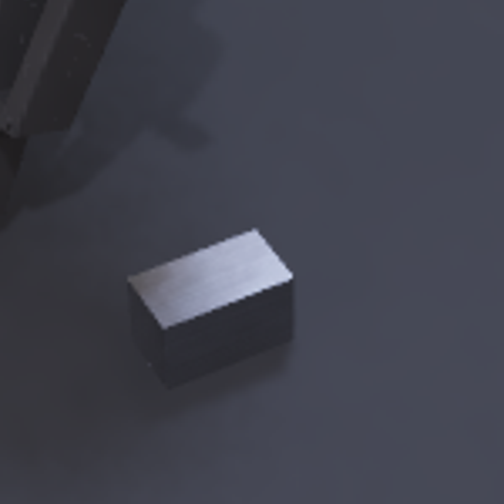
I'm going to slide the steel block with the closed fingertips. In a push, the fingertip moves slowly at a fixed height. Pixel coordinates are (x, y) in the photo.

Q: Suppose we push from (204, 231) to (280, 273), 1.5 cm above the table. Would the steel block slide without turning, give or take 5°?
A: No.
